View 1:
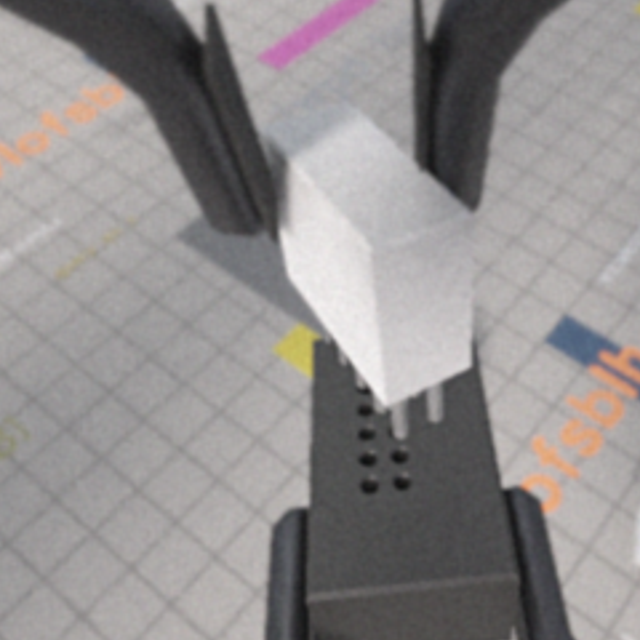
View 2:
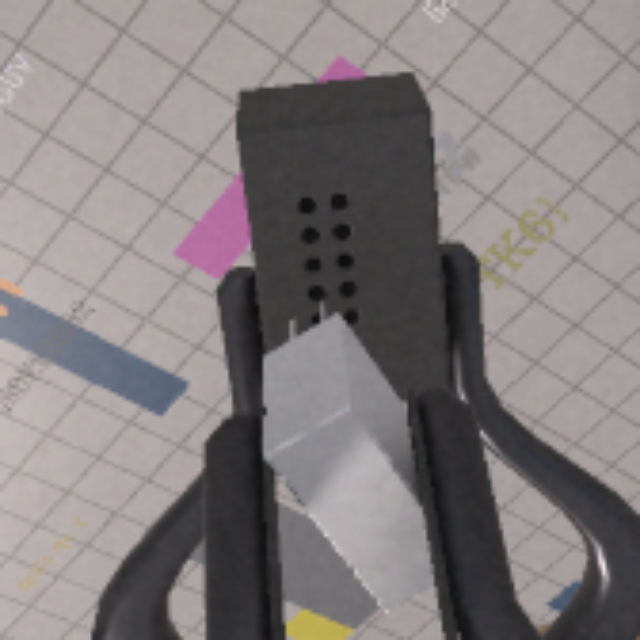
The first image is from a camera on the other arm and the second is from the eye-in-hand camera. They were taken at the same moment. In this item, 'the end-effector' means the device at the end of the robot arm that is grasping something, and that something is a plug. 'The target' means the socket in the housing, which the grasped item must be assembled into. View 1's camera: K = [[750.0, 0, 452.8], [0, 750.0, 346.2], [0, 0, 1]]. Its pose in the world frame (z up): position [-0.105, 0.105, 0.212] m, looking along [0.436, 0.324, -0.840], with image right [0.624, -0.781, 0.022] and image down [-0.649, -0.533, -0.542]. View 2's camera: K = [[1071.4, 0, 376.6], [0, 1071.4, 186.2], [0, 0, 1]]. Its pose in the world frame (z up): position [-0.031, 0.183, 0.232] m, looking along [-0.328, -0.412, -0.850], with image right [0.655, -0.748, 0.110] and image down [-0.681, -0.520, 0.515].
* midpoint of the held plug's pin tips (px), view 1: (380, 375)
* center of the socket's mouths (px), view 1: (382, 431)
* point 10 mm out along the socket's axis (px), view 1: (376, 373)
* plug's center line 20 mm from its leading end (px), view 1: (362, 199)
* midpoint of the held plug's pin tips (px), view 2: (348, 368)
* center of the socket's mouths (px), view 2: (329, 263)
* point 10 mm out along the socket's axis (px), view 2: (335, 303)
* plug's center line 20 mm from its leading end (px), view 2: (366, 491)
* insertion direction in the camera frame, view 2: [-0.10, -0.34, 0.93]
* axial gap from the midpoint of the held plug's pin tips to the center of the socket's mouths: 15.0 mm
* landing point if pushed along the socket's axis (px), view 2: (339, 301)
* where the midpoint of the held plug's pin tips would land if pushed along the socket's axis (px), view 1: (390, 465)

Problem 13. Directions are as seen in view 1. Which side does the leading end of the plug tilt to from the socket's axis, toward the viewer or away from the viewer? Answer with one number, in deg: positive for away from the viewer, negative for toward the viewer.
0

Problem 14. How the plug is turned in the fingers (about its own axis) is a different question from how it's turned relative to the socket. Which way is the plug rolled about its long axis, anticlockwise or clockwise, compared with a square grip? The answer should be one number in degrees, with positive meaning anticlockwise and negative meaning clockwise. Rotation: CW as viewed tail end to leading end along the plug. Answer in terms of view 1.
26

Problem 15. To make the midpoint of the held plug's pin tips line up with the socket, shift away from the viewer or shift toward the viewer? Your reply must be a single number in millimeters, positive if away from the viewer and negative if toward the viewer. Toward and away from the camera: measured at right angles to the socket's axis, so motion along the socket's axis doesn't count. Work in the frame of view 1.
4.8

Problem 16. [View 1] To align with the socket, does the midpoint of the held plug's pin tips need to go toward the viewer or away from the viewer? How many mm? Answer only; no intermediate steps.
away, 4.8 mm

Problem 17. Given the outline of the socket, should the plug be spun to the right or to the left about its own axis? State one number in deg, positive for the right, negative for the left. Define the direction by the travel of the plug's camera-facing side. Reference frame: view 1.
-26

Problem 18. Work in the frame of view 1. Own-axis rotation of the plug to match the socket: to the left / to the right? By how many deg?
left, 26°

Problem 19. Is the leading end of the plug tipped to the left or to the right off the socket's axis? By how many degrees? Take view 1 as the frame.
0°
